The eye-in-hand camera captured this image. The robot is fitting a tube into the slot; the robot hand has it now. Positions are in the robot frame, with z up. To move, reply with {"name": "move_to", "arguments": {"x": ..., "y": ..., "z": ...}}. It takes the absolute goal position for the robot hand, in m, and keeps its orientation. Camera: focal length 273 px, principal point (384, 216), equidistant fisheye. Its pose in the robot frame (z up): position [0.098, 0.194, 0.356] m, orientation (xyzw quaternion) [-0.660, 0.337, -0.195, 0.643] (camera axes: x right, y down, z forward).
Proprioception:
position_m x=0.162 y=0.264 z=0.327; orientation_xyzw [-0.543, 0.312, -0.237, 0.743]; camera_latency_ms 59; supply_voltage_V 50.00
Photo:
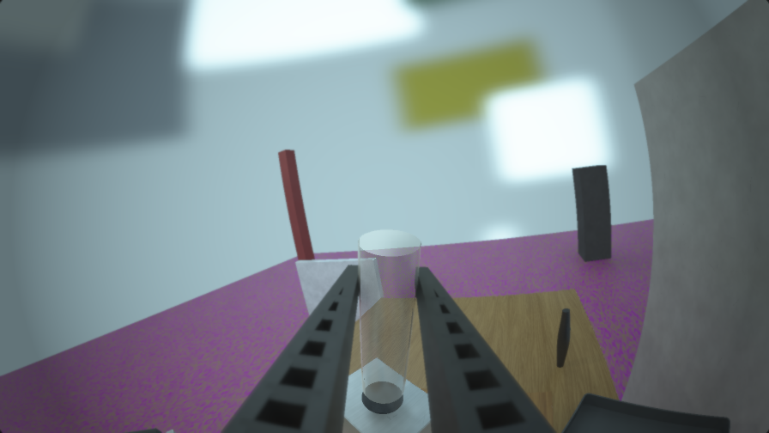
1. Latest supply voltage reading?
50.00 V
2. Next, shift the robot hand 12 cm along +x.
{"name": "move_to", "arguments": {"x": 0.282, "y": 0.264, "z": 0.327}}
